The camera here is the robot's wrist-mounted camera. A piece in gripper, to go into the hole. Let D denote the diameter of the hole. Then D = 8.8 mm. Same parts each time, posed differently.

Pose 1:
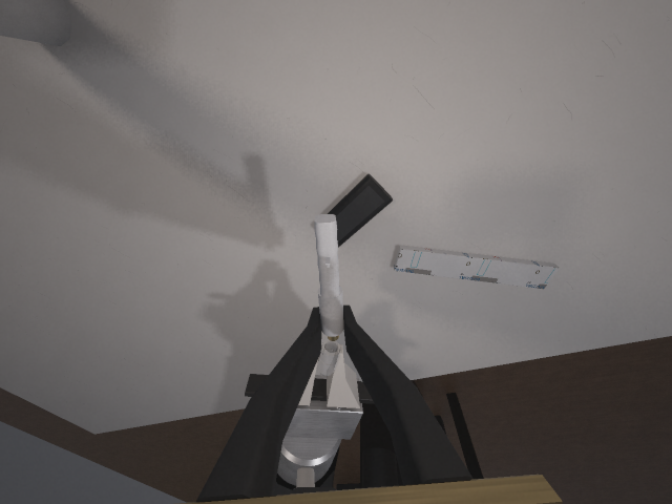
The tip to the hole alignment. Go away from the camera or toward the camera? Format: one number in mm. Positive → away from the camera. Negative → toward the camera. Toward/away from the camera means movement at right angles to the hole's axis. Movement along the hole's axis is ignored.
1

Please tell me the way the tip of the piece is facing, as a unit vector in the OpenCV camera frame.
[0.04, 0.88, 0.48]

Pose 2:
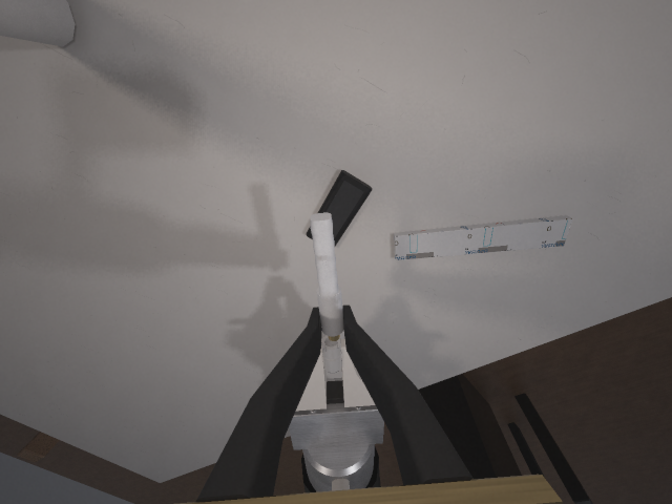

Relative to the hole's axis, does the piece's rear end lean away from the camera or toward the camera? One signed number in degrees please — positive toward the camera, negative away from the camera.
1

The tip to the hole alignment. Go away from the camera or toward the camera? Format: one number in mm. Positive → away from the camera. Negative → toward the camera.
3

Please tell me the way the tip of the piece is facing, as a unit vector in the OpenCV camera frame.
[0.08, 0.89, 0.45]
